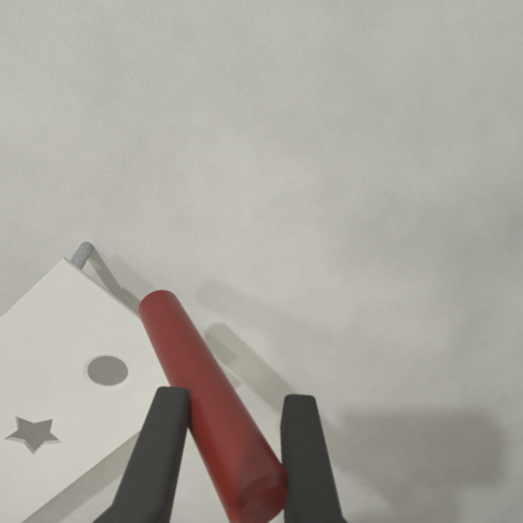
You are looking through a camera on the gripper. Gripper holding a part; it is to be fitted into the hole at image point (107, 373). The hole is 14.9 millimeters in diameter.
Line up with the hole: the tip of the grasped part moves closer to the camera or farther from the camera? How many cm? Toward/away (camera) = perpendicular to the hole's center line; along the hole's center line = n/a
farther, 3.9 cm

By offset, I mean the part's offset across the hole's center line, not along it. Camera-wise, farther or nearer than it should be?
Nearer

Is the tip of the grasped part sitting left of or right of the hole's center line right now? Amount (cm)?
right, 1.1 cm

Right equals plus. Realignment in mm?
-11 mm
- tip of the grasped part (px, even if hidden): (157, 305)
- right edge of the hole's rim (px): (127, 376)
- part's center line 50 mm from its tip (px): (212, 409)
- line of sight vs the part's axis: 33°
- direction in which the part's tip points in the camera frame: [-0.46, -0.40, 0.79]
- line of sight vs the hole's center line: 42°
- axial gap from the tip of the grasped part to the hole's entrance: 0.8 cm
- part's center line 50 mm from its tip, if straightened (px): (135, 423)
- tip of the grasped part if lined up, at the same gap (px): (102, 388)
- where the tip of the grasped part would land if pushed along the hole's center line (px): (160, 293)
